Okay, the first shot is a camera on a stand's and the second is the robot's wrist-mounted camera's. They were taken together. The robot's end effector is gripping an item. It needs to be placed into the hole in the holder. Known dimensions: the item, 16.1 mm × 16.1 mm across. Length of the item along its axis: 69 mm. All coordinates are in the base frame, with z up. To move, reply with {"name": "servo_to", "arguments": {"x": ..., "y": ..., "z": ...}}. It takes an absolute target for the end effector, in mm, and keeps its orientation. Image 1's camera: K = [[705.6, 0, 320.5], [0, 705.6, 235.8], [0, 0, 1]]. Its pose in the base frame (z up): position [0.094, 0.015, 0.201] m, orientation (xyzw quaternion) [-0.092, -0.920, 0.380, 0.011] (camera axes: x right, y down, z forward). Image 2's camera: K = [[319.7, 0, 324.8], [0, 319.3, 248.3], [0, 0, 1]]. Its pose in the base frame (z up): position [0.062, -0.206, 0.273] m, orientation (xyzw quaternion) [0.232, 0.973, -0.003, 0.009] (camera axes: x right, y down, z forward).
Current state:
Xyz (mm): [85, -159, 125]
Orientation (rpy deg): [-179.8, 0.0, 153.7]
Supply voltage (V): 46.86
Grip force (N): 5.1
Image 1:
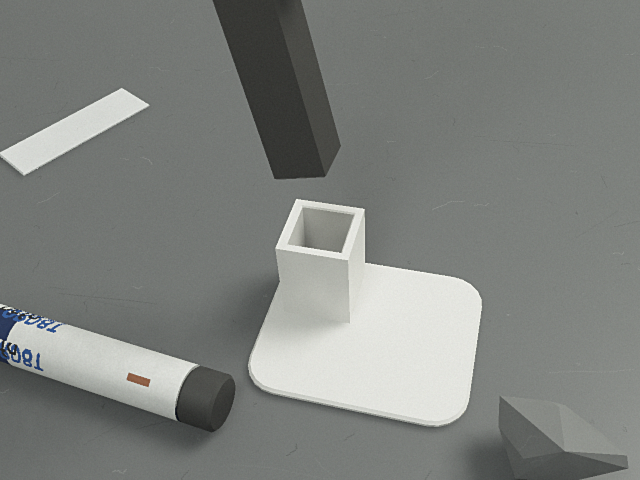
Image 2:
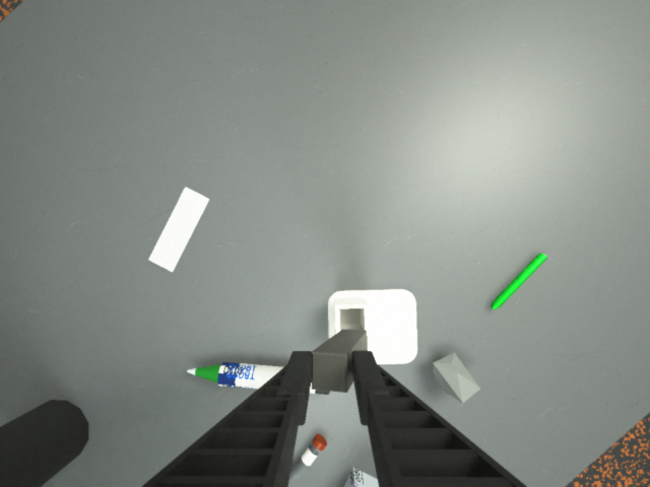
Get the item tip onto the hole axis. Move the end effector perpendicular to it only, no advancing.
{"name": "servo_to", "arguments": {"x": 82, "y": -164, "z": 125}}
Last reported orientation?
[-179.8, 0.0, 153.7]
